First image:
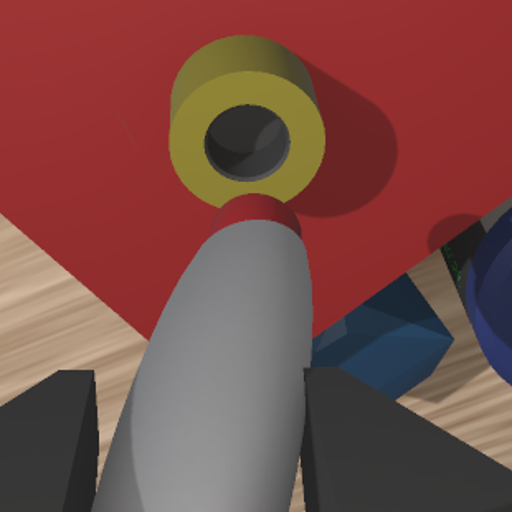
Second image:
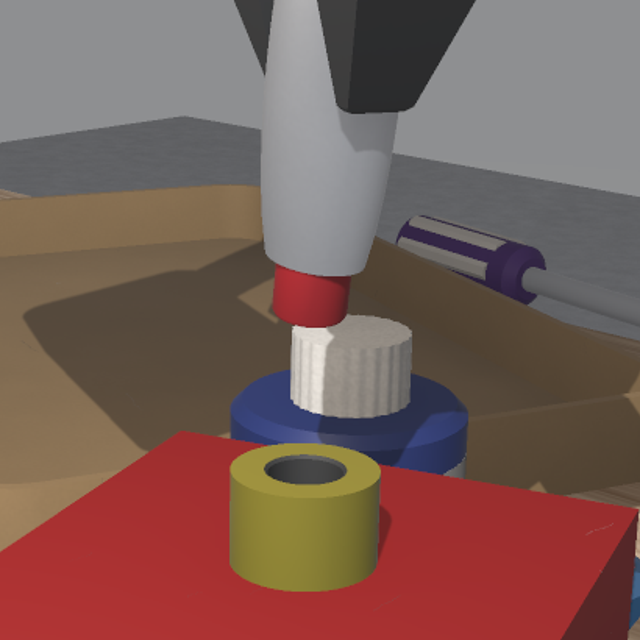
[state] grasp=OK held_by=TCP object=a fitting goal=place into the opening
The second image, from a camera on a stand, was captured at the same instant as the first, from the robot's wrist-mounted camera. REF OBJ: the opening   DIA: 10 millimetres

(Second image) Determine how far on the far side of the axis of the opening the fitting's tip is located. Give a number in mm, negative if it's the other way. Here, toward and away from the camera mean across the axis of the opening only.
0.0
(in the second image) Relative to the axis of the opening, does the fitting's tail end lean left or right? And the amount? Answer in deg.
right, 4°
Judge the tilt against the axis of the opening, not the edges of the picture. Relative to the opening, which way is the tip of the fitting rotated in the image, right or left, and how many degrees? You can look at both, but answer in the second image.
Left, 4 degrees
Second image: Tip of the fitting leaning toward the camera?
No
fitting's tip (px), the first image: (257, 230)
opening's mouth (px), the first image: (247, 143)
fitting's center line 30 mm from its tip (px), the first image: (212, 414)
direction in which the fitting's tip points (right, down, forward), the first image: [0.17, -0.44, 0.88]
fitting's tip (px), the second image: (309, 312)
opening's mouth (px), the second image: (305, 469)
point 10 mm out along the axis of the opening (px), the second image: (307, 397)
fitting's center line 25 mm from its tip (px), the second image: (328, 126)
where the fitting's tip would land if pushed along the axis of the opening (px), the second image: (305, 469)
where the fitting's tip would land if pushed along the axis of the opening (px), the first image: (247, 143)
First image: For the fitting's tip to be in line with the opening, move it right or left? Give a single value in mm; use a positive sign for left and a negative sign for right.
0.1
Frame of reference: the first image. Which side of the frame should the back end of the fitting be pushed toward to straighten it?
Right
